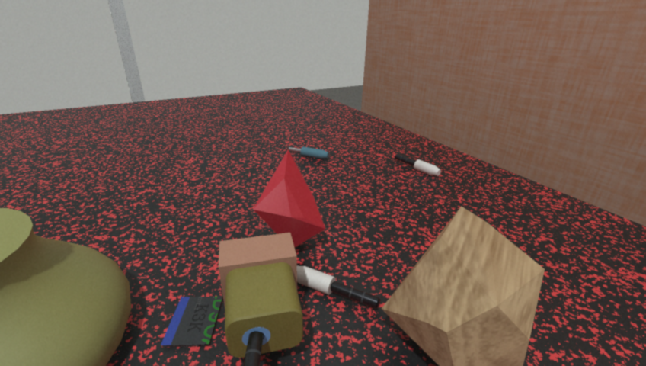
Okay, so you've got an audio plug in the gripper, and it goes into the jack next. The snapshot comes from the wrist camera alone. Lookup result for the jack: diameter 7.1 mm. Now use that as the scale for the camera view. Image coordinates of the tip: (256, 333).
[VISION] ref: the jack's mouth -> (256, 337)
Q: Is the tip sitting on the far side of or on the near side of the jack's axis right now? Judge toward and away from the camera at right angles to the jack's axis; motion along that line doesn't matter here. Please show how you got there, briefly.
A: Tip at (256, 333), jack at (256, 337)
Gap along the axis ≈ 0.6 mm
Pushed straight in, it lands at (256, 332)
Its miss has a component of 4.5 px to the near side
Scale that way ≈ 1.56 px/mm
Offset = 4.5 / 1.56 = 2.9 mm
Final answer: near side

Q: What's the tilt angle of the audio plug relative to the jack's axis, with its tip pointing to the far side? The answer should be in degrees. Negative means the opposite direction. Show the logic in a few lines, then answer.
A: If it were straight, the audio plug would be seen about 51° from end-on
It's seen about 56° from end-on
Its rear end leans 56 - 51 = 5° to the far side, so its tip points to the near side
Final answer: -5

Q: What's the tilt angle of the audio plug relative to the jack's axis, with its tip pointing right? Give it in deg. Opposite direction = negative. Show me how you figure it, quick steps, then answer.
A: Tip at (256, 333)
10 mm back along its center line: (252, 356)
If it were straight, that would be at (258, 354)
The difference has a component of 5.3 px left
At about 2.52 px/mm, that's 5.3 / 2.52 = 2.1 mm
Its rear end leans asin(2.1 / 10) = 12° that way, so its tip points right
Final answer: 12

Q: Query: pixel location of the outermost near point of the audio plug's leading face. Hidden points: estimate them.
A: (256, 330)

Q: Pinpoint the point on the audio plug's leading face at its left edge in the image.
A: (251, 333)

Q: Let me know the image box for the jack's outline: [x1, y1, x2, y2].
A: [248, 331, 264, 342]

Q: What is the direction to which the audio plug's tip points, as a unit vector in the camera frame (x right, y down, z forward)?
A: [-0.03, -0.52, 0.85]

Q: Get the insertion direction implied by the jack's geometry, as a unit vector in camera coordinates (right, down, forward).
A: [-0.24, -0.45, 0.86]

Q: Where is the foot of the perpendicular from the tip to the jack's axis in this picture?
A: (256, 338)
